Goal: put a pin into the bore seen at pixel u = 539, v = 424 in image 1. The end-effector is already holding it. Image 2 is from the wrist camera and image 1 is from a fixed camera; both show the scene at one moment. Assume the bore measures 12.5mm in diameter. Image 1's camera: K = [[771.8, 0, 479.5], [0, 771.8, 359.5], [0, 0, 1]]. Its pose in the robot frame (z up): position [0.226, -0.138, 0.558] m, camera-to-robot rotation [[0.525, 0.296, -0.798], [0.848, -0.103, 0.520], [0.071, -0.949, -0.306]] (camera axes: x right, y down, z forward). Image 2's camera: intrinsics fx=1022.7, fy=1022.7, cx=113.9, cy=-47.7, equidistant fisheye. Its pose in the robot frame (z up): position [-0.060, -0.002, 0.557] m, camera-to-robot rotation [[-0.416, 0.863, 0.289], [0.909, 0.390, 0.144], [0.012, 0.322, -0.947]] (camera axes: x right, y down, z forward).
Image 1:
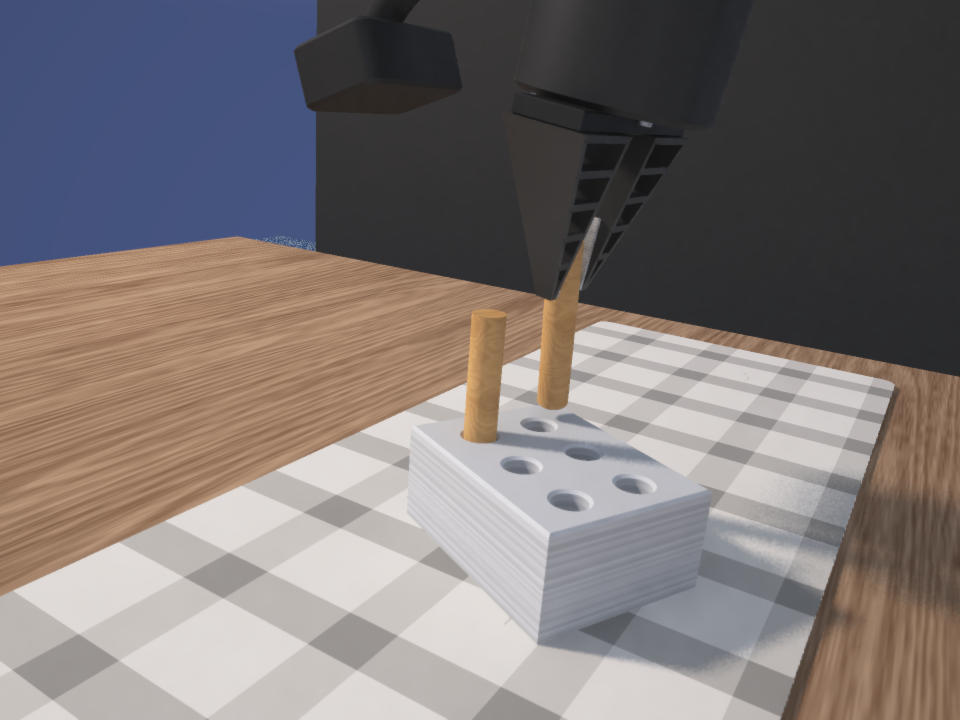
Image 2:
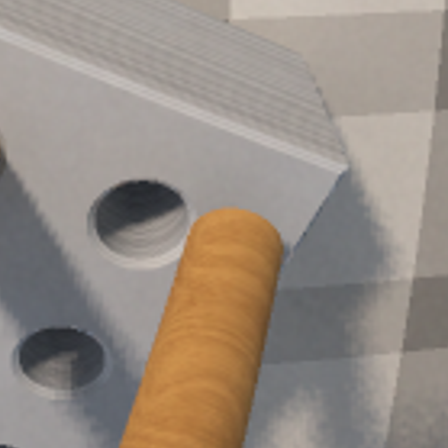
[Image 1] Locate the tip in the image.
[552, 400]

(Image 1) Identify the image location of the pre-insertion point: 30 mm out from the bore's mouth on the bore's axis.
[546, 350]

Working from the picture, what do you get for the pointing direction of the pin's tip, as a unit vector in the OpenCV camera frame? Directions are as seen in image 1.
[-0.02, 0.83, 0.56]

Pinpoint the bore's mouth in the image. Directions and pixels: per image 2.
[142, 225]

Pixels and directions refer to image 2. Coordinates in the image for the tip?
[235, 245]

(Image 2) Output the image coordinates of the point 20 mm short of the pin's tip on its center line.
[205, 360]

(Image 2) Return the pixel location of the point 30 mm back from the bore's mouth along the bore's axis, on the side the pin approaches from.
[152, 379]

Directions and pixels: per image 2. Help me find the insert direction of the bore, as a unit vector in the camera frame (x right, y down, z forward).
[-0.01, -0.32, 0.95]

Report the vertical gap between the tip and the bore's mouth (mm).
6.5

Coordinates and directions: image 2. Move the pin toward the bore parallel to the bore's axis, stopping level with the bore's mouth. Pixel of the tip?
[229, 217]

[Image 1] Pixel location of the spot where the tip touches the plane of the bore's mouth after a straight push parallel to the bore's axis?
[550, 415]

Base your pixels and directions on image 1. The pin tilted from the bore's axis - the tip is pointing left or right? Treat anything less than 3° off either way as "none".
none

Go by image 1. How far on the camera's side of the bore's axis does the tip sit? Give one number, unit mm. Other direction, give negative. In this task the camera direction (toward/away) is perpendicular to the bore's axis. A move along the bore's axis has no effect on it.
-10.7

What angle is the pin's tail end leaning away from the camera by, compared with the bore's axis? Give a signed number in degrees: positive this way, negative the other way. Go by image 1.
-17
